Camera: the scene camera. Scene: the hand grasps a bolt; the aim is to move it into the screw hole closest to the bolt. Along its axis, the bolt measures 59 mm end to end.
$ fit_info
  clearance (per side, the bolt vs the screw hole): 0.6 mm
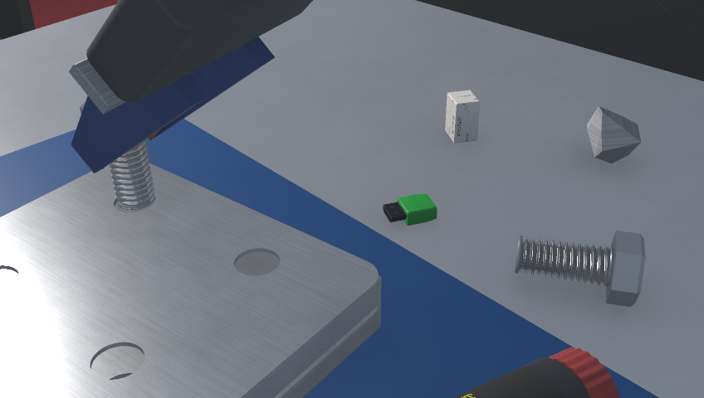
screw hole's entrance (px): (134,201)
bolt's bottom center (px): (136,200)
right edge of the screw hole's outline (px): (155,197)
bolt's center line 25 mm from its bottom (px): (128,158)
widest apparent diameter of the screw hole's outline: 42 px
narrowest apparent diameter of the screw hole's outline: 21 px
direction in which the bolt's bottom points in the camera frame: [0.01, 0.84, 0.54]
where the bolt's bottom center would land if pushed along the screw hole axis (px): (136,201)
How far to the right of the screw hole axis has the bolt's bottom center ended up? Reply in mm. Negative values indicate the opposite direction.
0.8
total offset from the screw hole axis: 1.1 mm
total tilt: 0 deg
